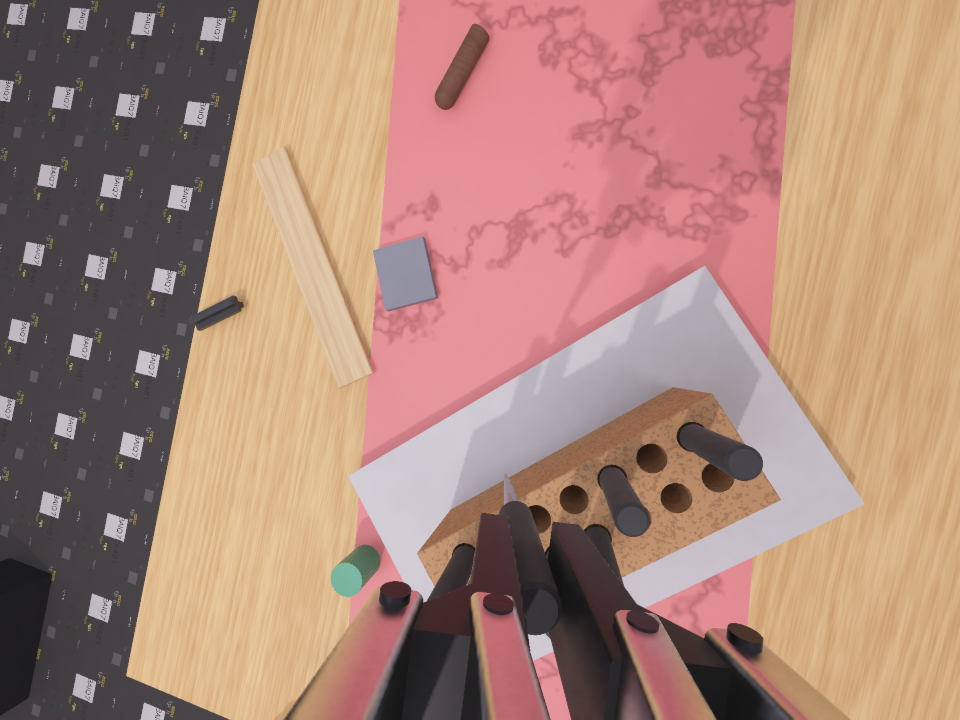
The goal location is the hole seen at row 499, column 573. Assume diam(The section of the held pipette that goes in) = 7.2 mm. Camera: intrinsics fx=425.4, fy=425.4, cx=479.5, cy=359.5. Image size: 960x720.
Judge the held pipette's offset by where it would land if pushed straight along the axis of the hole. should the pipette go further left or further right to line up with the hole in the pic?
further right
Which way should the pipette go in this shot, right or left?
It should go right.
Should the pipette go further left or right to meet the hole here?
right
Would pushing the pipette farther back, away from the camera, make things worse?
No
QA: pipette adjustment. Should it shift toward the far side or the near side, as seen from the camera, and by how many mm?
Far side, 6.6 mm
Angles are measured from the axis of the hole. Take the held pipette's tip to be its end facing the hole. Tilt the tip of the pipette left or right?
Right
